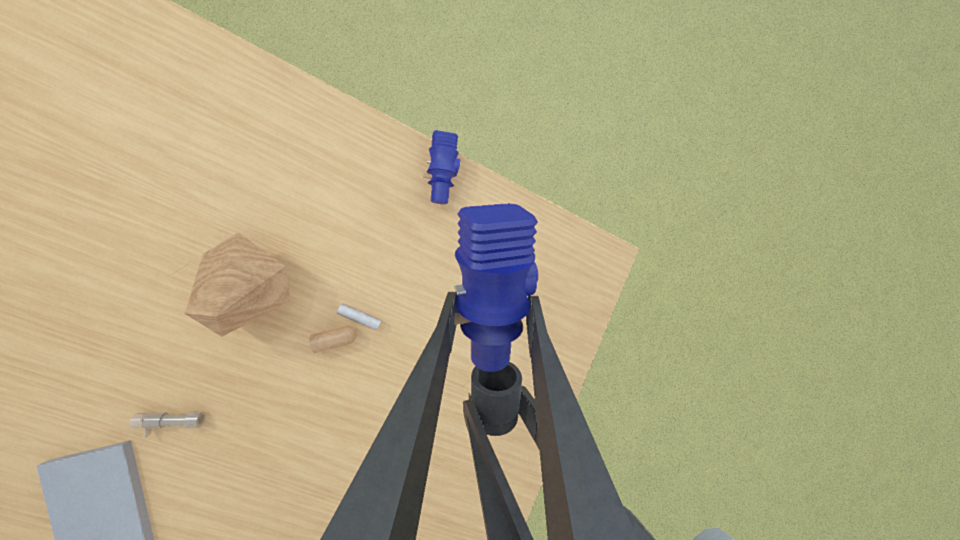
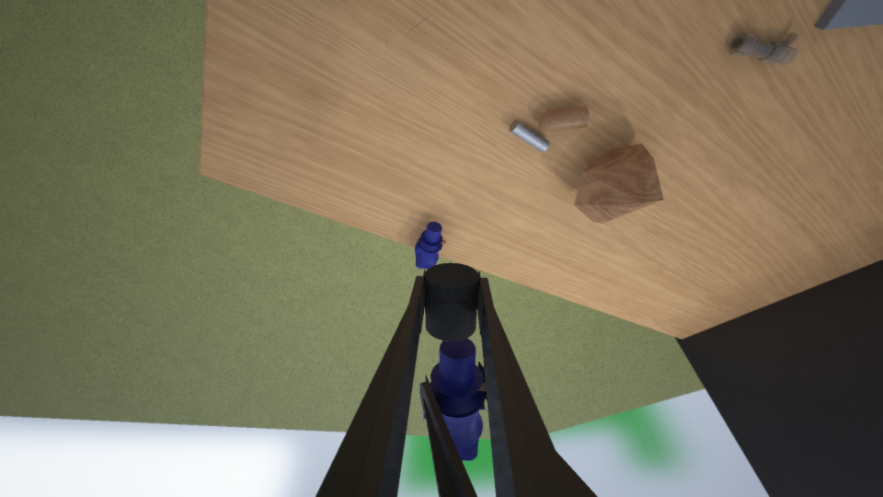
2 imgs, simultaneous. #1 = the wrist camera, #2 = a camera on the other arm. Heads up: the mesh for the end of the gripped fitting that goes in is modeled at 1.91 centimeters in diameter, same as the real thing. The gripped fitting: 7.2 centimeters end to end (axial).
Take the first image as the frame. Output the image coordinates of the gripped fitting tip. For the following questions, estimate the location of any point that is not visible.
(490, 357)
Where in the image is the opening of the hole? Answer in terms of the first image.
(496, 375)
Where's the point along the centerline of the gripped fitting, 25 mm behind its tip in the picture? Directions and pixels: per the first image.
(492, 314)
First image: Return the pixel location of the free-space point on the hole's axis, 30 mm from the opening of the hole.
(499, 327)
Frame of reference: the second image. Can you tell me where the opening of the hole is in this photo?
(450, 325)
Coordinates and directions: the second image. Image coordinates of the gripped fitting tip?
(457, 347)
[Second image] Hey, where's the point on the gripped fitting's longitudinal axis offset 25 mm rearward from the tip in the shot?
(456, 383)
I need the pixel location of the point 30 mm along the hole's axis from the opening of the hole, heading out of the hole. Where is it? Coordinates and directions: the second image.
(449, 372)
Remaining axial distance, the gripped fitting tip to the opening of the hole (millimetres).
13 mm
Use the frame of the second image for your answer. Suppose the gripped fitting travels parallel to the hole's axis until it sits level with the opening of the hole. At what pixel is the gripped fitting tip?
(458, 326)
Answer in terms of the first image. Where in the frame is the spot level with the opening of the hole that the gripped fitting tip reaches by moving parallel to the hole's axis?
(489, 377)
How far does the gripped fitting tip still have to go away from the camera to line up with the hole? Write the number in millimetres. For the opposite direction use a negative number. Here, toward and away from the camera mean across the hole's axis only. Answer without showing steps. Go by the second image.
0
